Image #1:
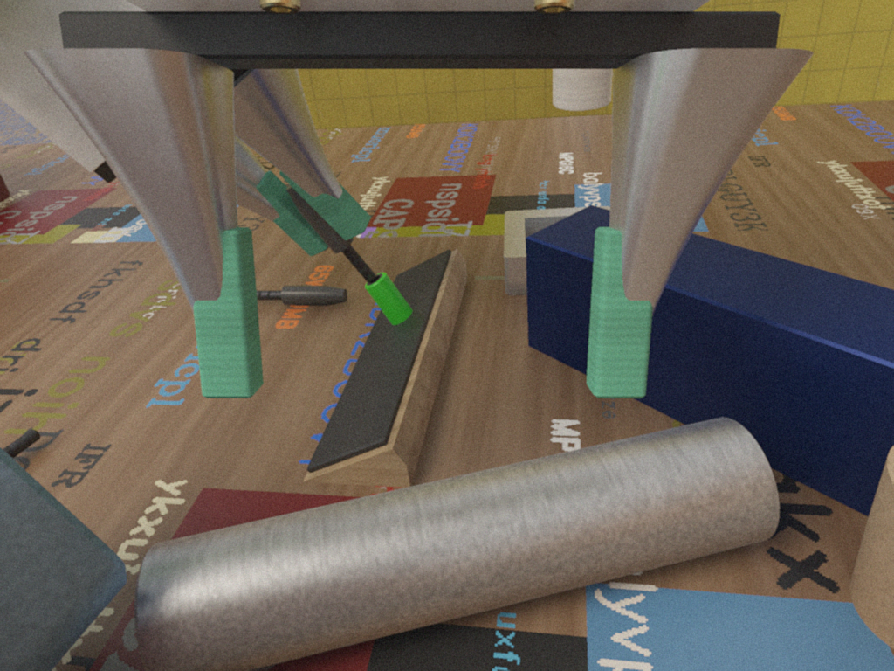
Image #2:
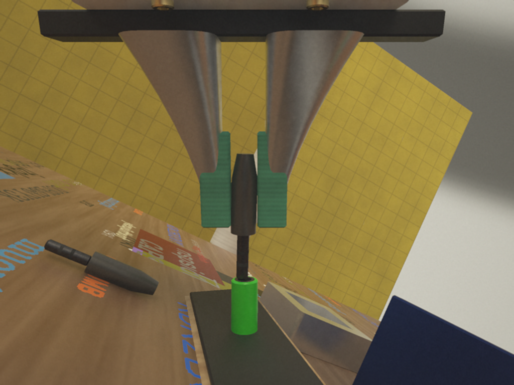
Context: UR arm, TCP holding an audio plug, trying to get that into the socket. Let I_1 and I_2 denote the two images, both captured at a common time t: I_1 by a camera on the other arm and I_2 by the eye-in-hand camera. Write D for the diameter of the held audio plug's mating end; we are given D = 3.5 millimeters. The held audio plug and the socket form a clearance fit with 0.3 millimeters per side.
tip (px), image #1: (372,279)
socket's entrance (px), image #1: (374,279)
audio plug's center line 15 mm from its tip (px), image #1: (341,242)
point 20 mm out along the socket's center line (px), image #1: (335,226)
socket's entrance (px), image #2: (244,279)
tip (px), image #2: (242,278)
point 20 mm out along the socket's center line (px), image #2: (244,211)
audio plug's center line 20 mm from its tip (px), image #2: (243,212)
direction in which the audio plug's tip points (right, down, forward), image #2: [-0.03, 0.99, 0.16]
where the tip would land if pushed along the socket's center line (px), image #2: (242,279)
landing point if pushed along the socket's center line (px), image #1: (372,280)
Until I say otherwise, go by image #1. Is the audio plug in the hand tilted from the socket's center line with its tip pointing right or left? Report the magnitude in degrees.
3° right
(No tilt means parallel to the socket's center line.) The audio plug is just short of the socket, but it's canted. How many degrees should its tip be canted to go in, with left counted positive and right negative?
+3°
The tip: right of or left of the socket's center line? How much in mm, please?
0.6 mm left
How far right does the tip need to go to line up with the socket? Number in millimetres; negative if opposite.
0.6
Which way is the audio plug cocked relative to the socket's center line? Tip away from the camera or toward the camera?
away
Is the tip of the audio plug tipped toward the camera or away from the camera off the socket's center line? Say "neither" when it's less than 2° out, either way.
away
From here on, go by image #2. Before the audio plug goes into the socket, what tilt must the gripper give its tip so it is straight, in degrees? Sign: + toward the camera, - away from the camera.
+6°
